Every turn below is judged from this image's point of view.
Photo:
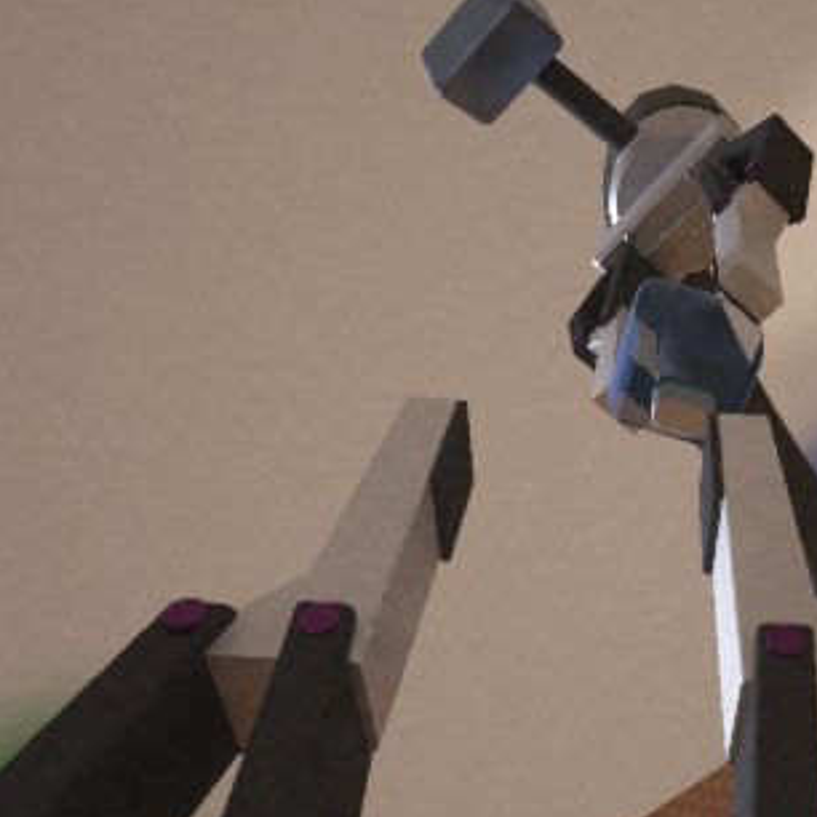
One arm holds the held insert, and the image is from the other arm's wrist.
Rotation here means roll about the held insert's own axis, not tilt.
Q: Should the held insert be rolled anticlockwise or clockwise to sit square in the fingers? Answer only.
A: clockwise

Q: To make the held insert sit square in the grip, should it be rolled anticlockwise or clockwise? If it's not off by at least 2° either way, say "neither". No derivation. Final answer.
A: clockwise
